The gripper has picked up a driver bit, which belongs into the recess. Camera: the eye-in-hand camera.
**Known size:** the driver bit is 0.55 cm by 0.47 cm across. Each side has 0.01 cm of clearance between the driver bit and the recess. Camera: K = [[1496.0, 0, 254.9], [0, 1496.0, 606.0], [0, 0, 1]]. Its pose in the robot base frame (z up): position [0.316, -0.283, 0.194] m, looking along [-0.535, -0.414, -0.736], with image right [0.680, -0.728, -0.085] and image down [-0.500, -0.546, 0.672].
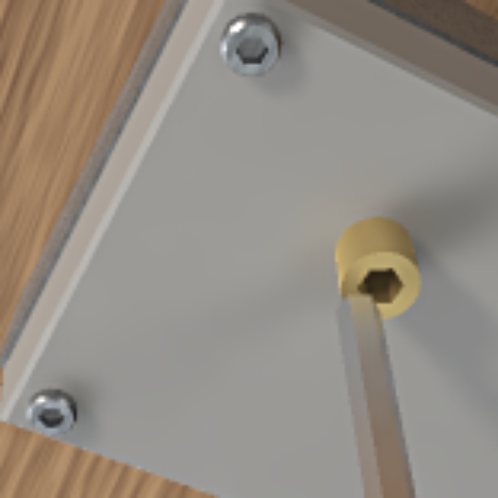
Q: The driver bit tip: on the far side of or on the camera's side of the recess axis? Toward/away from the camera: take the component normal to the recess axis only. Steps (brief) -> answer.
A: Tip at (357,310), recess at (380,286)
Gap along the axis ≈ 1.8 mm
Pushed straight in, it lands at (356,301)
Its miss has a component of 9.4 px away from the camera
Scale that way ≈ 6.83 px/mm
Offset = 9.4 / 6.83 = 1.4 mm
Final answer: far side
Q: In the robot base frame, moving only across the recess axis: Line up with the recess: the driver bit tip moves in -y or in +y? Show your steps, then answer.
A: Move right ≈ 3.2 mm, along [0.81, -0.57, -0.12]
Move away from the camera ≈ -1.4 mm, along [-0.58, -0.81, -0.10]
y: 3.2 × -0.57 + -1.4 × -0.81 = -0.7 mm
Final answer: -y
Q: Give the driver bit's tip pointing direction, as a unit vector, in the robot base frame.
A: [-0.04, 0.15, -0.99]
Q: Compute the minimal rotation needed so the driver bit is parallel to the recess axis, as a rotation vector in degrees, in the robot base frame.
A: [0, 0, 0]
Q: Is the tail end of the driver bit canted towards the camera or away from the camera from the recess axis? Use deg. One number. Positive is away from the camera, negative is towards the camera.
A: 0
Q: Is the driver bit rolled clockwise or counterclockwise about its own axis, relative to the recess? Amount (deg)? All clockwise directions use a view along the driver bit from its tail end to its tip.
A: clockwise, 4°
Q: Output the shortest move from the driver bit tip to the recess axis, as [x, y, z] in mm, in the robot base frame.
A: [3.4, -0.7, -0.3]
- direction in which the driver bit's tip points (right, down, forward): [-0.06, -0.73, 0.68]
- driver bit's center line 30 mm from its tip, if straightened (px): (386,475)
